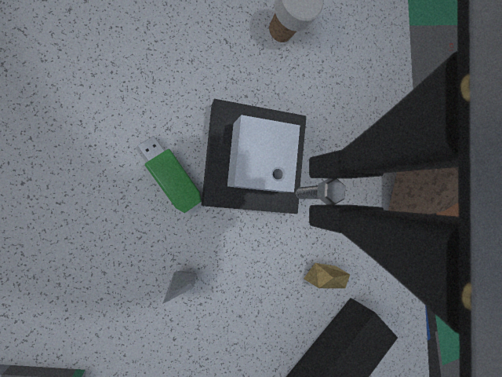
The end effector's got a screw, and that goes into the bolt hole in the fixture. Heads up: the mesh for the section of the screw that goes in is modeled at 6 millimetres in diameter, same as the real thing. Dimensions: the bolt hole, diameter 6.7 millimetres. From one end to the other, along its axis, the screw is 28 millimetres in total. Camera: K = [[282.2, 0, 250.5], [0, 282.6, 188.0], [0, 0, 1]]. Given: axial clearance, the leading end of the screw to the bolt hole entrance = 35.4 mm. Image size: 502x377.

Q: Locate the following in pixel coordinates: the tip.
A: (300, 193)

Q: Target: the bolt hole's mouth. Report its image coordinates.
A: (278, 174)

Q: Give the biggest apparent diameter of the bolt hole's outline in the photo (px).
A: 11 px

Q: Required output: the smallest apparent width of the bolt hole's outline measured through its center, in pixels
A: 10 px

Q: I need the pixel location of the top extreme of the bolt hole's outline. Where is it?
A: (278, 168)

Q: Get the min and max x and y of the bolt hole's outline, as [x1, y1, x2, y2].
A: [273, 168, 283, 179]

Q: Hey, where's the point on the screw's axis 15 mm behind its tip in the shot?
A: (317, 192)

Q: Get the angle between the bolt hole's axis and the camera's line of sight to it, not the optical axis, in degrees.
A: 21°

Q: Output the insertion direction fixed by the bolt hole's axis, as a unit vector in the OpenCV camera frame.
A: [-0.27, 0.01, 0.96]

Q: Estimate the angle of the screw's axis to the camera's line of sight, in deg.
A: 29°

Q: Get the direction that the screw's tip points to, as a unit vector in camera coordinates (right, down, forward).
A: [-0.32, 0.04, 0.95]

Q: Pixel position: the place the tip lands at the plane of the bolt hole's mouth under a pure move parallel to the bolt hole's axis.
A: (275, 192)

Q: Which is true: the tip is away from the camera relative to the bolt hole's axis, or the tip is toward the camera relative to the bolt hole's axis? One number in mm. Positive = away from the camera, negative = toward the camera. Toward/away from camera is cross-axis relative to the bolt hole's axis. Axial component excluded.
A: -2.9

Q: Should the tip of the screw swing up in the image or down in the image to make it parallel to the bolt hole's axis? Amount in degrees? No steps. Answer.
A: up, 2°

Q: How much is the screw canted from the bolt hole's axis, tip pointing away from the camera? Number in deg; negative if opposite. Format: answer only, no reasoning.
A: -3

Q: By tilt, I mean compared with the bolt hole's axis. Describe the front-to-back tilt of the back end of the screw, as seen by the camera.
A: Leaning away from the camera

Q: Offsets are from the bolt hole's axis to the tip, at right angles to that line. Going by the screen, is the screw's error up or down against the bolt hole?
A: The error is down on the screen.
